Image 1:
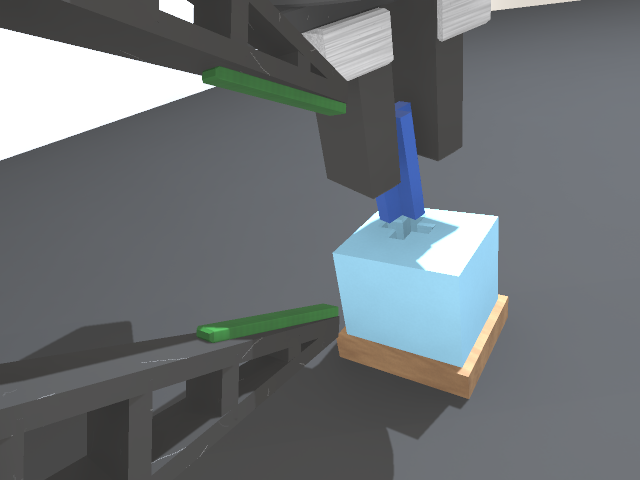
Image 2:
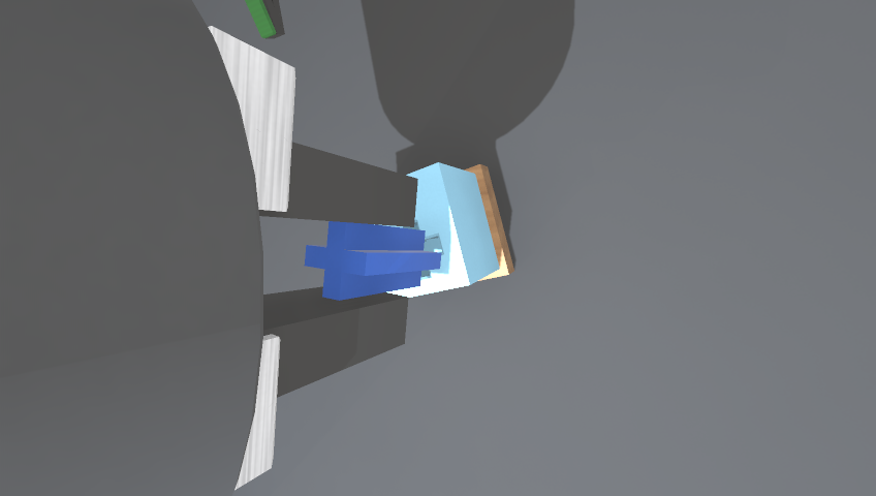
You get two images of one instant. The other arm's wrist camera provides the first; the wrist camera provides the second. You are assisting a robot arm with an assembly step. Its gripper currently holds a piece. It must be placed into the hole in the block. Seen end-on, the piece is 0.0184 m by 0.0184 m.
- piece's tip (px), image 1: (401, 210)
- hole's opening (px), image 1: (406, 225)
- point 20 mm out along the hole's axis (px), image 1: (401, 176)
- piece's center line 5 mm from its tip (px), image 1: (400, 198)
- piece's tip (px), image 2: (416, 257)
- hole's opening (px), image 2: (415, 250)
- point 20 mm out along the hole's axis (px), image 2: (383, 257)
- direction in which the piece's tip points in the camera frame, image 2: [0.44, 0.01, 0.90]
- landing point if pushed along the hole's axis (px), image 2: (423, 256)
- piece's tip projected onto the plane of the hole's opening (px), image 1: (403, 221)
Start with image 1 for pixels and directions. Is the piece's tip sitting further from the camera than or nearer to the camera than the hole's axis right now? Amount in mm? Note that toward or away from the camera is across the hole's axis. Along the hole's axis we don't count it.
further, 3 mm
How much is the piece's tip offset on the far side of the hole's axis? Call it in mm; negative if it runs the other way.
3
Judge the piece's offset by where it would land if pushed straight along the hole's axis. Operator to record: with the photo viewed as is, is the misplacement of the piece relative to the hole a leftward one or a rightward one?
Leftward
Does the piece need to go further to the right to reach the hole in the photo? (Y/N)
Y
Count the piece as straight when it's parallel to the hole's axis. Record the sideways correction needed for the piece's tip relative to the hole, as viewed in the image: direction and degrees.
Left, 3°
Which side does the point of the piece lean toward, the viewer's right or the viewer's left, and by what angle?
The viewer's right, 3°
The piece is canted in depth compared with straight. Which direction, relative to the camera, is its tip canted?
Away from the camera
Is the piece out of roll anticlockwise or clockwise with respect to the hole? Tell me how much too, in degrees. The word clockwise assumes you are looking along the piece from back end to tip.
clockwise, 19 degrees
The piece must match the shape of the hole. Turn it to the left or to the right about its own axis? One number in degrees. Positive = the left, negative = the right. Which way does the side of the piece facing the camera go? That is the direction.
-19
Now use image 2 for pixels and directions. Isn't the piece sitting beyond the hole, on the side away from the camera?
No
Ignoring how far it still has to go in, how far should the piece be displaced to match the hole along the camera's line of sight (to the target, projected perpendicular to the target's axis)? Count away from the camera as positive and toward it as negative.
+3 mm
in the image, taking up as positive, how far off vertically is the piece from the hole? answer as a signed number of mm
-2 mm
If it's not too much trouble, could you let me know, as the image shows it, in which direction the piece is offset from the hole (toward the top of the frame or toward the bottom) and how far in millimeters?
Toward the bottom of the frame, 2 mm
